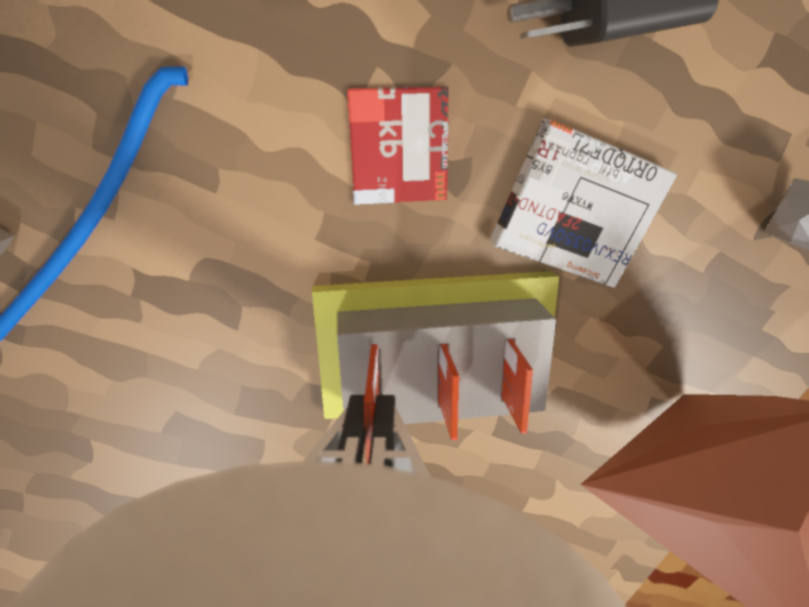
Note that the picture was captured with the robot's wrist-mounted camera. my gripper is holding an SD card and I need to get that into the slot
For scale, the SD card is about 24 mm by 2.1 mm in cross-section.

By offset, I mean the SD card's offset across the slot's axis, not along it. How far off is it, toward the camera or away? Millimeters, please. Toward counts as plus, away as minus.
+3.6 mm
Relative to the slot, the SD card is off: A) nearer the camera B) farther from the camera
A
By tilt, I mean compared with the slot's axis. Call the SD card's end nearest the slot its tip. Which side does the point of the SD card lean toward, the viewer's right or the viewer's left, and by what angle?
The viewer's right, 7°
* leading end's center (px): [375, 375]
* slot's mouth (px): [376, 381]
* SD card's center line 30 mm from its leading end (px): [369, 432]
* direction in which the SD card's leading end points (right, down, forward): [0.00, -0.41, 0.91]
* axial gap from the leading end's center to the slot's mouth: 1.4 mm
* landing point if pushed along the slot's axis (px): [374, 372]
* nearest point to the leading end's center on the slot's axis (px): [376, 384]
